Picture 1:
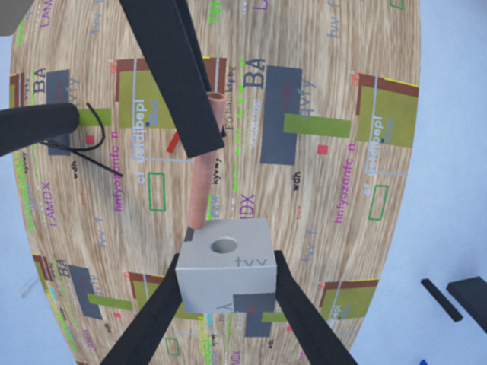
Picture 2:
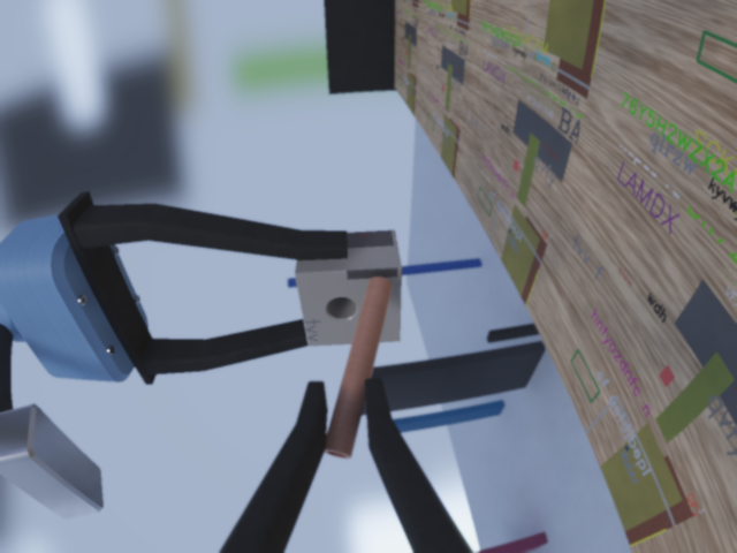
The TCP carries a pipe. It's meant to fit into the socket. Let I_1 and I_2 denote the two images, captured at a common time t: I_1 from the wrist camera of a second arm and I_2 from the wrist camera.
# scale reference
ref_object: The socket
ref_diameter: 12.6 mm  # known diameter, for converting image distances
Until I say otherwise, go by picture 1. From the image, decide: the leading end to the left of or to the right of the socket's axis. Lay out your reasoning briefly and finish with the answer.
Leading end at (196, 222), socket at (223, 244)
Gap along the axis ≈ 3.1 mm
Pushed straight in, it lands at (196, 227)
Its miss has a component of 25.0 px to the left
Scale that way ≈ 1.99 px/mm
Offset = 25.0 / 1.99 = 12.6 mm
Answer: Left

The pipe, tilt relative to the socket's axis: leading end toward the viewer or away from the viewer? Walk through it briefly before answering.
If it were straight, the pipe would be seen about 61° from end-on
It's seen about 43° from end-on
Its rear end leans 61 - 43 = 18° toward the viewer, so its leading end points away from the viewer
Answer: Away

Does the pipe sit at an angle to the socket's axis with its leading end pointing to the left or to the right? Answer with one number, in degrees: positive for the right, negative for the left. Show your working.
Leading end at (196, 222)
50 mm back along its center line: (208, 139)
If it were straight, that would be at (186, 127)
The difference has a component of 21.5 px to the right
At about 2.28 px/mm, that's 21.5 / 2.28 = 9.4 mm
Its rear end leans asin(9.4 / 50) = 11° that way, so its leading end points to the left
Answer: -11

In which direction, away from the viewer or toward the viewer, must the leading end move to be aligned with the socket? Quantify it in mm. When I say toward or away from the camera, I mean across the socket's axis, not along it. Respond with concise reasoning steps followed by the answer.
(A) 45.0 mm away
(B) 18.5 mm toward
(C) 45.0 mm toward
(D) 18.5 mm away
Picture 1: leading end at (196, 222), socket at (223, 244)
Picture 2: leading end at (380, 284), socket at (341, 309)
Let g be the gap along the axis, d the offset away from picture 1's camera, and s the offset to the right in picture 1
s ≈ -12.6 mm
In picture 1 it looks 12.6 mm out along the axis: 0.82 g + 0.57 d + 0.03 s = 12.6
In picture 2 it looks 15.4 mm across the axis (right is positive): 0.98 d + 0.22 s = 15.4
Solving: g = 2.9 mm, d = 18.5 mm
Answer: B

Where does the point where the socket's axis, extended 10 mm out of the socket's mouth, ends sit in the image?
(222, 226)

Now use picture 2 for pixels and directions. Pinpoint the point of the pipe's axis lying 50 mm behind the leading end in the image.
(350, 401)

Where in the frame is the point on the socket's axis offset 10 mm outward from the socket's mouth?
(341, 325)

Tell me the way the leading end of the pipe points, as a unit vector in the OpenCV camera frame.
[0.22, -0.77, 0.60]

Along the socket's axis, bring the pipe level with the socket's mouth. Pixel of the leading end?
(380, 279)
